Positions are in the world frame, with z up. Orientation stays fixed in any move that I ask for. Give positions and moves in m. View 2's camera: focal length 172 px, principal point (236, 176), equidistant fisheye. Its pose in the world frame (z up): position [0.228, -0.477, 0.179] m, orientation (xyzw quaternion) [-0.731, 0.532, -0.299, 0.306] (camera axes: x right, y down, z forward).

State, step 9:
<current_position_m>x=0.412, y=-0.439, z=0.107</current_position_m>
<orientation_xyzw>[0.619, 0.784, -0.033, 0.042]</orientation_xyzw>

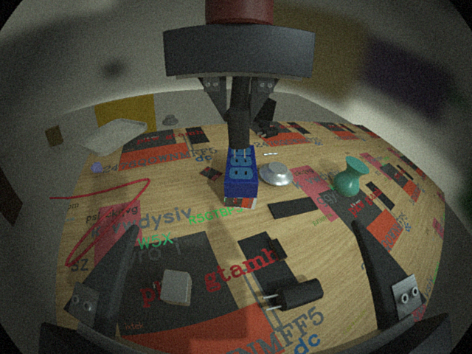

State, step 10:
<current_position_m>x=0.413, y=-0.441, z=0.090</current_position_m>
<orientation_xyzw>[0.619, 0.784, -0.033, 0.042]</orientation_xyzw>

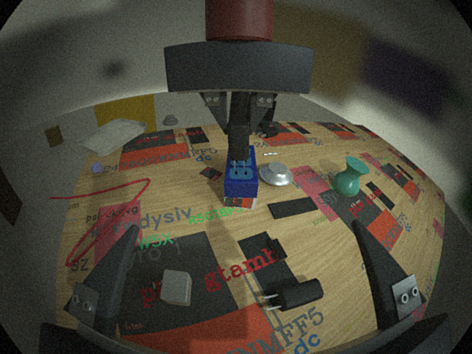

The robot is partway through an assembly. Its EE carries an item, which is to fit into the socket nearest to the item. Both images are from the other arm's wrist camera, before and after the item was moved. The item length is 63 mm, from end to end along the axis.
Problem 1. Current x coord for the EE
0.413
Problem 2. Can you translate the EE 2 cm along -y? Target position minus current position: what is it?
x=0.000, y=-0.020, z=0.000
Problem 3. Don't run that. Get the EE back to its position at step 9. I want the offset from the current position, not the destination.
x=-0.001, y=0.002, z=0.017
